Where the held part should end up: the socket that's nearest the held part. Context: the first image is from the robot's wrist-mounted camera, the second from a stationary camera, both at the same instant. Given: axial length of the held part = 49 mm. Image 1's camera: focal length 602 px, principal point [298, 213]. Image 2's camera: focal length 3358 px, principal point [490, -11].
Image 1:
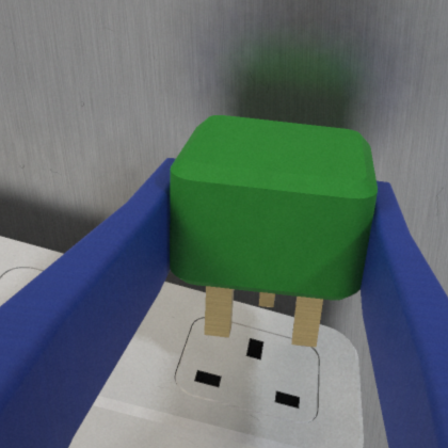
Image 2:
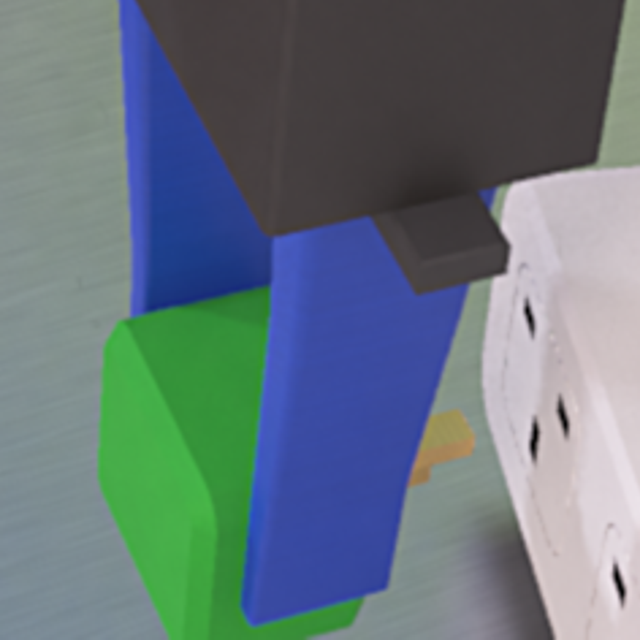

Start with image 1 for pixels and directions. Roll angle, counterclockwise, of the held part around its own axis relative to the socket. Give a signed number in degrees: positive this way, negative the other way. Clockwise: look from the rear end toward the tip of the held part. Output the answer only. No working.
0.0
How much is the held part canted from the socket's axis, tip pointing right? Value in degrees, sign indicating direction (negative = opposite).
10.8
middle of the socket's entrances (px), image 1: [252, 365]
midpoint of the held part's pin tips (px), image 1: [264, 315]
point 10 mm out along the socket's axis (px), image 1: [261, 338]
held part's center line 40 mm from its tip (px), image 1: [277, 178]
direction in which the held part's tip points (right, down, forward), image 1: [-0.10, 0.89, 0.44]
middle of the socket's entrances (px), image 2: [539, 408]
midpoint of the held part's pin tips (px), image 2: [433, 423]
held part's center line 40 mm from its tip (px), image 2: [196, 483]
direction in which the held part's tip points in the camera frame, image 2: [0.91, -0.18, 0.38]
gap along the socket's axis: 18 mm
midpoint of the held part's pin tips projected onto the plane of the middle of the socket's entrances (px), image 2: [541, 412]
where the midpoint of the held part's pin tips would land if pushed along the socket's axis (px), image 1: [248, 365]
